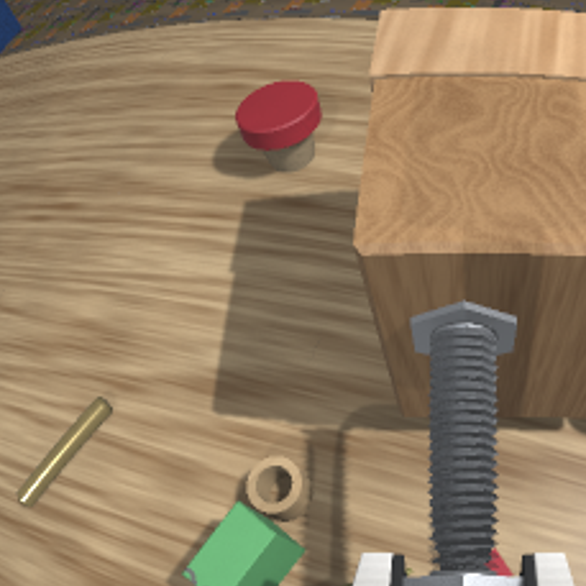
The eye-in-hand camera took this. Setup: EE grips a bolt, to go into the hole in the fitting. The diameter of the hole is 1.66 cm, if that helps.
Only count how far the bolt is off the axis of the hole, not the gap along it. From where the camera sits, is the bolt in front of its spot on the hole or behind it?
in front
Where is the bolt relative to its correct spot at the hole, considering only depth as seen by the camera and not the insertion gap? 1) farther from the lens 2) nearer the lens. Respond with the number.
2
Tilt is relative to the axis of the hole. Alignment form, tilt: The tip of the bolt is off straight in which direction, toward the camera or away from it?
The tip is off straight by 4° toward the camera.
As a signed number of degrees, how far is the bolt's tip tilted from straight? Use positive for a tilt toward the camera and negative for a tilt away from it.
+4°
